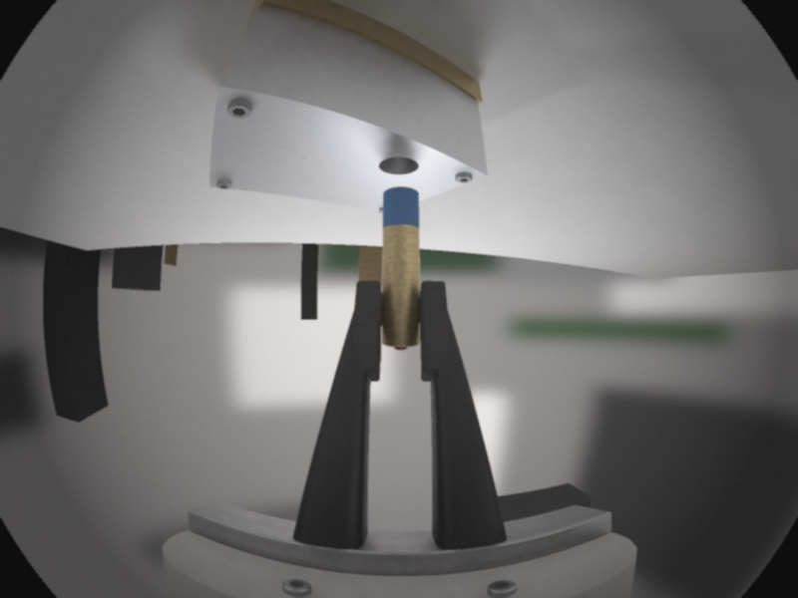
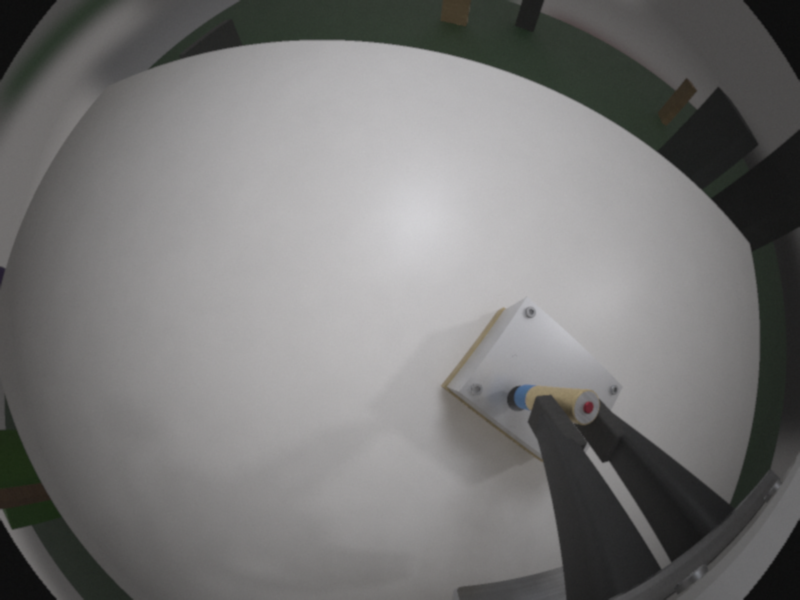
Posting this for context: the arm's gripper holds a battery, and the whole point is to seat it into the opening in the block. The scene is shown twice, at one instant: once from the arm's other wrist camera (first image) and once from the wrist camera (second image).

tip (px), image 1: [401, 192]
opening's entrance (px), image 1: [398, 166]
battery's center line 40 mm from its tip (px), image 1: [400, 330]
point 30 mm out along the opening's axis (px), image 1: [398, 265]
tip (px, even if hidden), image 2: [525, 396]
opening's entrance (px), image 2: [518, 398]
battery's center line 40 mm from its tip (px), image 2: [579, 406]
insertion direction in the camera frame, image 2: [-0.01, 0.23, 0.97]
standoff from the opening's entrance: 8.0 mm
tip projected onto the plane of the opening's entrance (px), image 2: [517, 395]
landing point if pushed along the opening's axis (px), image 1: [401, 168]
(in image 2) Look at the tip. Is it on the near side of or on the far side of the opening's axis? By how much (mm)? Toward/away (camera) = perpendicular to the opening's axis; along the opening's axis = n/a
near side, 1.0 mm
